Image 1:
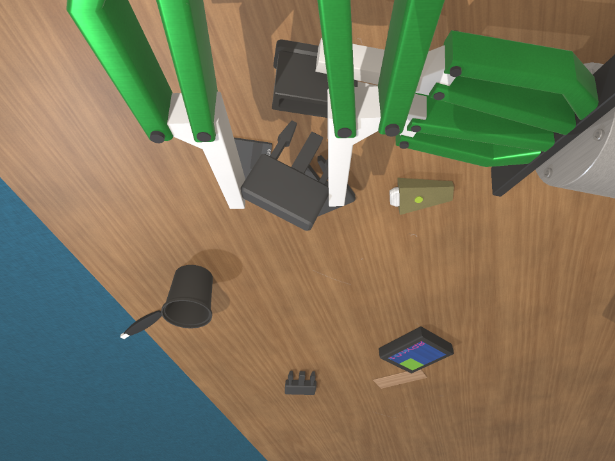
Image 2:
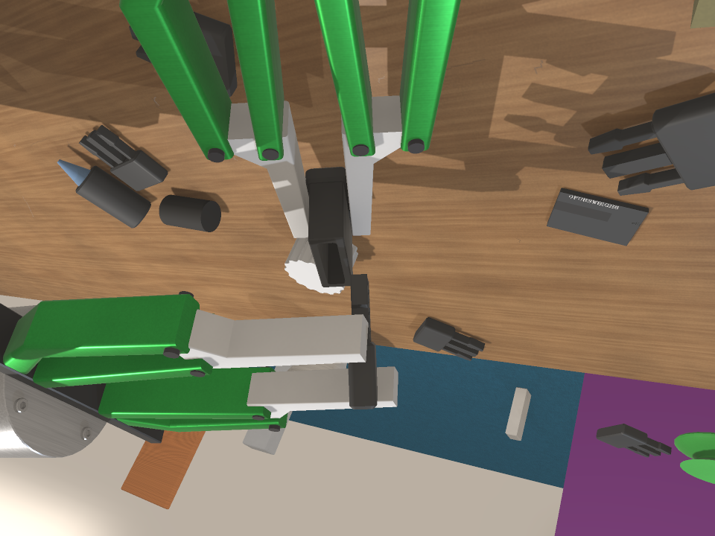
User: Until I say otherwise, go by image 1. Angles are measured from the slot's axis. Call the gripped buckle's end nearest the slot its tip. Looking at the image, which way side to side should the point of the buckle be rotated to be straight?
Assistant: Left
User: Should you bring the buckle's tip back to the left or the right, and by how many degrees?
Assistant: The left, 21.1°
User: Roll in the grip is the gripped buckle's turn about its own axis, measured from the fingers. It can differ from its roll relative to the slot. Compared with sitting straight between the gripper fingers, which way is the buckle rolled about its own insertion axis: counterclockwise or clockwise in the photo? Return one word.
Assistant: clockwise
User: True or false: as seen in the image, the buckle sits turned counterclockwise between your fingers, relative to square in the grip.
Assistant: False
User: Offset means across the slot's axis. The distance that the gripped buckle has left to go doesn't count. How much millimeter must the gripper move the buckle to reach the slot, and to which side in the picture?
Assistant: 2.2 mm to the left
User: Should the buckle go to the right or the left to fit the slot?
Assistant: It should go to the left.
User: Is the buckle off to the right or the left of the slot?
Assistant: It's off to the right.
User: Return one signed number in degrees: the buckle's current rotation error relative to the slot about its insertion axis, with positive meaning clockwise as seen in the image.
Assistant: 1.7
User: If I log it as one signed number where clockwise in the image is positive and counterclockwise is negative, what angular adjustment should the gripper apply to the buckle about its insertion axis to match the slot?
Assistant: -1.7°
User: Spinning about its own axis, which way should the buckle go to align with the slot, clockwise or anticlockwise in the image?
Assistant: It should go anticlockwise.
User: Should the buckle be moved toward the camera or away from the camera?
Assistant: toward the camera
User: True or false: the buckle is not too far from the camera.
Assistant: False
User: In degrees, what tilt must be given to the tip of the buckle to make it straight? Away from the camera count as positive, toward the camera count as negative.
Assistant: -3.5°
